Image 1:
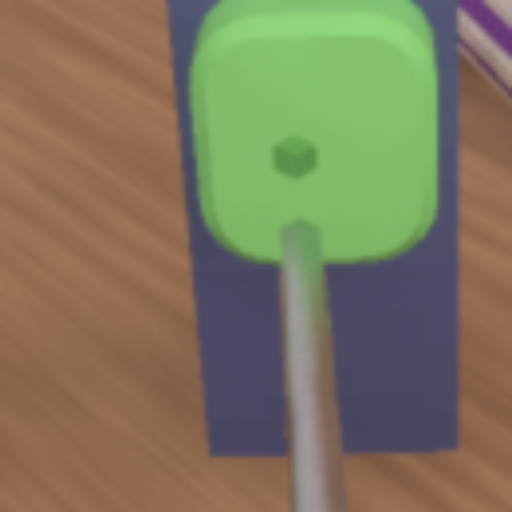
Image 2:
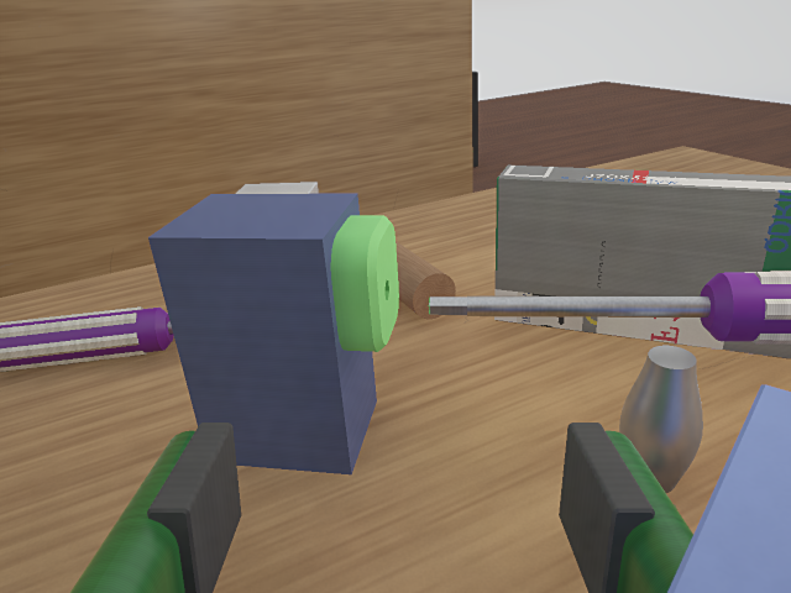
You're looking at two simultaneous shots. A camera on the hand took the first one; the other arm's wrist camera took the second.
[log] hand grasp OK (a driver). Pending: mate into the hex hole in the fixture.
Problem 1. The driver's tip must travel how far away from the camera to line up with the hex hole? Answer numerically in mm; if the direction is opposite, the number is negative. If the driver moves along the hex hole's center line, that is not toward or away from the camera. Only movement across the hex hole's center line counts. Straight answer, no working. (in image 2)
-2.8
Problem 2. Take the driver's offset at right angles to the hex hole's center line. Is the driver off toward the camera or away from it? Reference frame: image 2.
away
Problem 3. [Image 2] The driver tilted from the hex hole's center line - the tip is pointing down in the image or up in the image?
down
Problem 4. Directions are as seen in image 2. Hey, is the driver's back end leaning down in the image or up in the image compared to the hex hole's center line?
up
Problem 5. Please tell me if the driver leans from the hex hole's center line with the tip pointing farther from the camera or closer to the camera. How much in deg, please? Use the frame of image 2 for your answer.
2.9° closer
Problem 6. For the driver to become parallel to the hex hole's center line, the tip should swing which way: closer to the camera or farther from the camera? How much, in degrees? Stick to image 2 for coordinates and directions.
2.9° farther
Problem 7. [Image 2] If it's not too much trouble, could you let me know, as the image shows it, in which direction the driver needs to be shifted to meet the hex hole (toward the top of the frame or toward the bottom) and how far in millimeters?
Toward the top of the frame, 3.9 mm
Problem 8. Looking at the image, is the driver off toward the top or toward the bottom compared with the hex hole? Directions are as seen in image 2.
It's off toward the bottom of the image.
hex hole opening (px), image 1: (294, 157)
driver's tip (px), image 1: (300, 237)
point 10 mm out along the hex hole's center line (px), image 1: (292, 197)
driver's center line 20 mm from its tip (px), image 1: (306, 327)
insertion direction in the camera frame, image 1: [0.00, -0.58, 0.81]
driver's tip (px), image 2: (429, 306)
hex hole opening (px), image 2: (387, 290)
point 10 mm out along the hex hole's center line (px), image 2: (424, 291)
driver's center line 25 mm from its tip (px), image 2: (525, 306)
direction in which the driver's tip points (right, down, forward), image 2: [-0.99, 0.00, 0.13]
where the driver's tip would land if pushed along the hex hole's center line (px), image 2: (388, 305)
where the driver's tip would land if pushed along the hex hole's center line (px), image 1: (302, 193)
